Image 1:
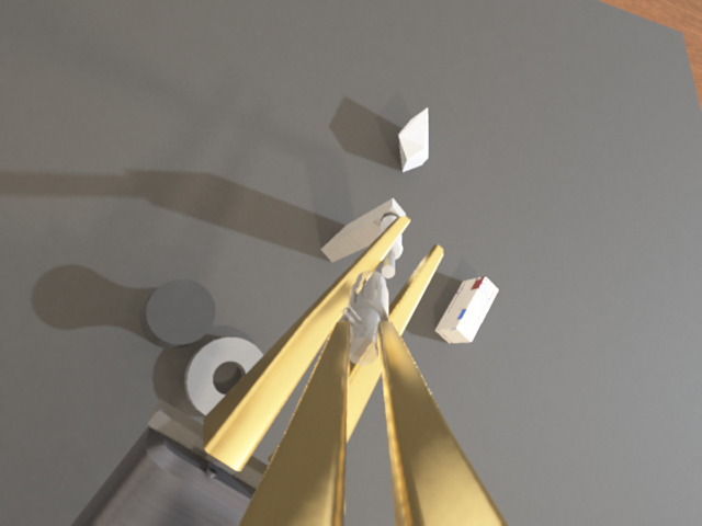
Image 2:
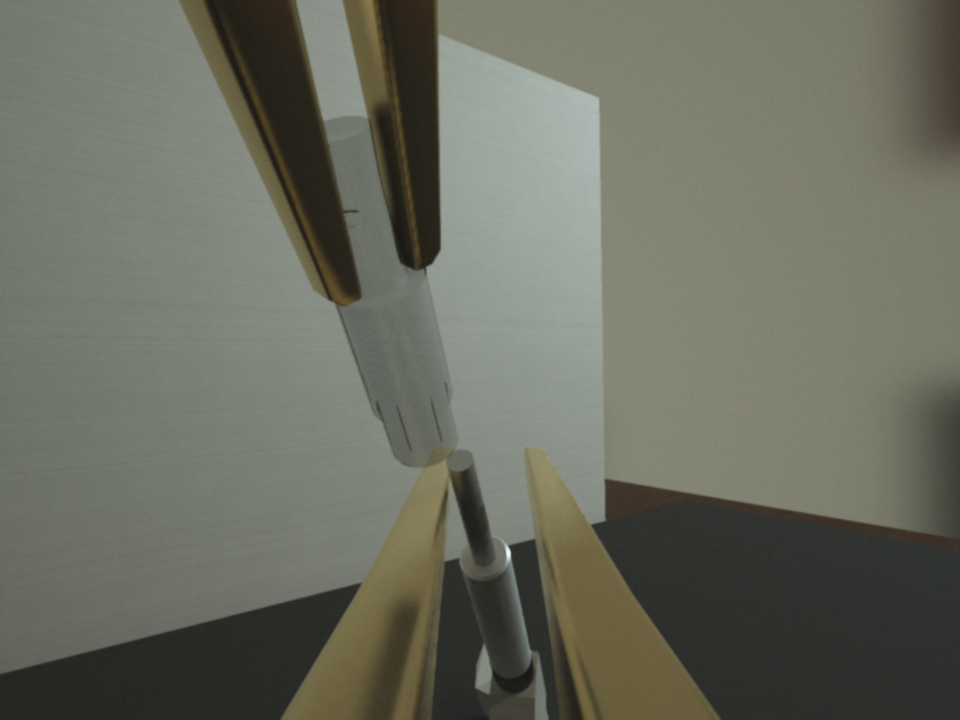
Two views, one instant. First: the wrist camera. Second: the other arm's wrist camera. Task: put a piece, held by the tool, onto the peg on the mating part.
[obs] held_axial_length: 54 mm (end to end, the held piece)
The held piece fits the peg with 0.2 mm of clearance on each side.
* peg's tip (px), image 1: x=388, y=271
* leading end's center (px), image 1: x=370, y=284
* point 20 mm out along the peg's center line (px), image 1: x=387, y=289
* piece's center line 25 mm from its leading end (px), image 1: x=367, y=310
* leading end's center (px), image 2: x=425, y=442
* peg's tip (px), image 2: x=459, y=460
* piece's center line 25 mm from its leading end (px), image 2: x=392, y=326
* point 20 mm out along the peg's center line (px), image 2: x=440, y=383
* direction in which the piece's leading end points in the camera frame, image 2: [0.14, 0.76, 0.64]
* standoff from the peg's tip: 11.7 mm
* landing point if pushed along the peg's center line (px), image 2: x=438, y=484
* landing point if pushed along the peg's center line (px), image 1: x=371, y=274

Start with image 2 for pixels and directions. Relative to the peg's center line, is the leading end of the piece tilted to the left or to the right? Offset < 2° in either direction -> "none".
none

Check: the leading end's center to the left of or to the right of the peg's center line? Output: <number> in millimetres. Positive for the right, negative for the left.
-5.0

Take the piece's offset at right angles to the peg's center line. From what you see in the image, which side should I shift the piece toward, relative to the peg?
The right

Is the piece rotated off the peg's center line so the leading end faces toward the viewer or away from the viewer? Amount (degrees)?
1° toward

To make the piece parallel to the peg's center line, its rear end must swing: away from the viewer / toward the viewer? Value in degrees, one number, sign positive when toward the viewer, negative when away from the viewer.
1

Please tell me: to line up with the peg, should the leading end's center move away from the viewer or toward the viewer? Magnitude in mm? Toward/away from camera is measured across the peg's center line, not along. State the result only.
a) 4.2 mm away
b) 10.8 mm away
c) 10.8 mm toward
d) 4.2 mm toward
a

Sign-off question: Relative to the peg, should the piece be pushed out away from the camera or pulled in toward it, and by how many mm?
Out away from the camera, 4.2 mm
